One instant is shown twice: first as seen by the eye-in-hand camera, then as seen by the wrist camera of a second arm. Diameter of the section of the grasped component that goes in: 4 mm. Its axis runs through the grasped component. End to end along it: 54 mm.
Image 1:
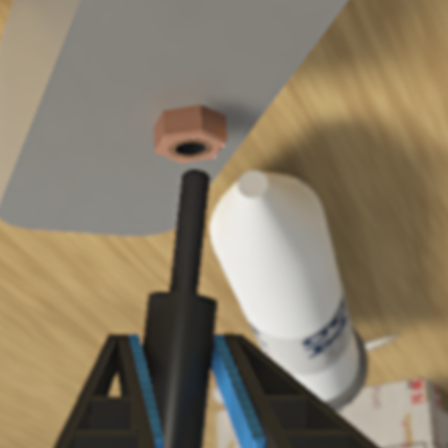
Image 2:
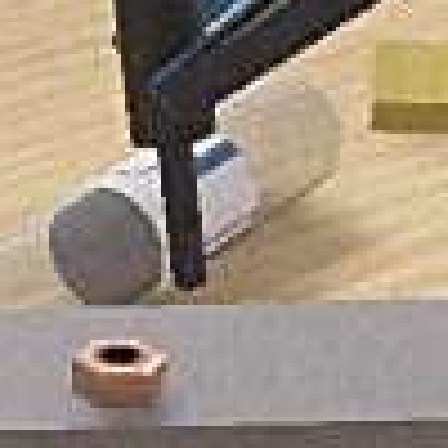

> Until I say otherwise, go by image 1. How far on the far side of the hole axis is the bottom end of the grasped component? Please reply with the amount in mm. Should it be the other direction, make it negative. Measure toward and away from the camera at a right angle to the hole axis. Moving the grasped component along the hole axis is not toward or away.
-8.1

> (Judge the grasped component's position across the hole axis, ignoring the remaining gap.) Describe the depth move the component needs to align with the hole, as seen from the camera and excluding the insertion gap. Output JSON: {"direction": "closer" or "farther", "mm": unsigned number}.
{"direction": "farther", "mm": 8.1}

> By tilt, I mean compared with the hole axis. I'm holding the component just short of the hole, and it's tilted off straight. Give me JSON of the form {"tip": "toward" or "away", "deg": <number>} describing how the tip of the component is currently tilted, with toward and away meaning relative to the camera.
{"tip": "toward", "deg": 7.2}

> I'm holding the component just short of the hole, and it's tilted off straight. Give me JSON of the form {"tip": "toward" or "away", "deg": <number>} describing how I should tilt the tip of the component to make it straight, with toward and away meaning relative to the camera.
{"tip": "away", "deg": 7.2}

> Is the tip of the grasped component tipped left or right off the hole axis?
Right
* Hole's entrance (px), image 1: [190, 148]
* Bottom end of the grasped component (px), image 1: [196, 172]
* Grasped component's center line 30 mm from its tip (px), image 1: [173, 385]
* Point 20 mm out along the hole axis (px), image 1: [195, 277]
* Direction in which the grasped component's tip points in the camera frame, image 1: [0.12, -0.98, 0.15]
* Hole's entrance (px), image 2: [119, 355]
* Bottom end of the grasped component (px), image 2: [190, 286]
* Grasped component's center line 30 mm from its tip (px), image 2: [161, 30]
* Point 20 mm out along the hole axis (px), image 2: [129, 194]
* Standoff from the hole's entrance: 7.7 mm
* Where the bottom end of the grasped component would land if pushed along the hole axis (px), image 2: [186, 346]
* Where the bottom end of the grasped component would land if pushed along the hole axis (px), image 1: [194, 122]

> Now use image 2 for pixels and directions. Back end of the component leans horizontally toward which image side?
Left
